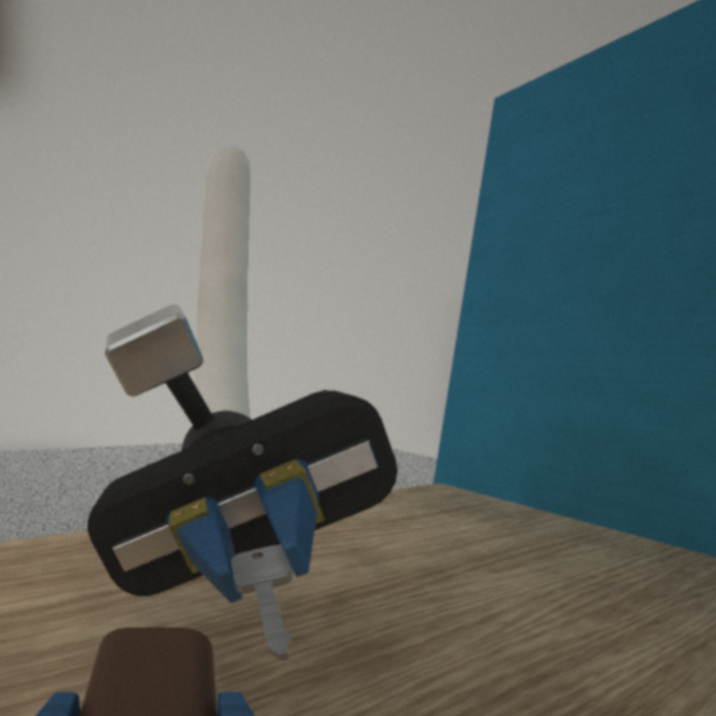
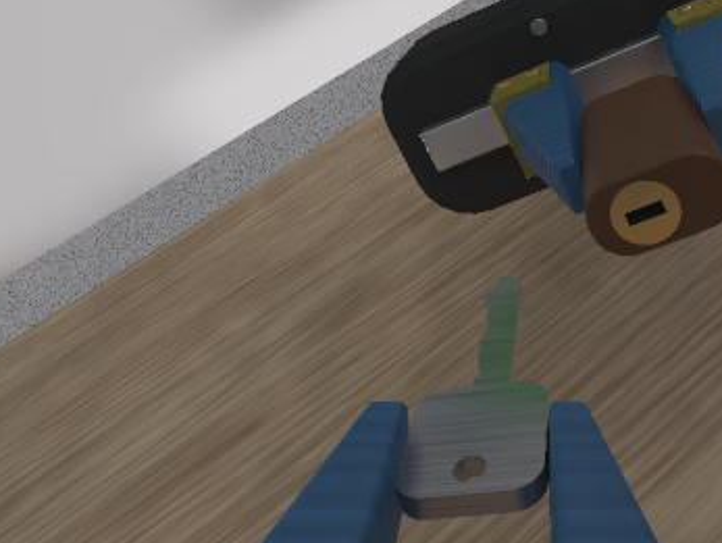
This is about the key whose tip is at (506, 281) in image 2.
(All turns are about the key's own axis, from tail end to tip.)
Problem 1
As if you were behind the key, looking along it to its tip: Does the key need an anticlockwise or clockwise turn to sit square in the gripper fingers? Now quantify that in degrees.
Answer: Clockwise, 9 degrees
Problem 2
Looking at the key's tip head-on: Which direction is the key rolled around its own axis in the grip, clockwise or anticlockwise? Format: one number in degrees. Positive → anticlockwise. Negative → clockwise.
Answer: -9
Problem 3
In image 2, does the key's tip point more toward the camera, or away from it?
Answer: Away
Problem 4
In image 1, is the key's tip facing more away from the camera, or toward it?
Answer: Toward
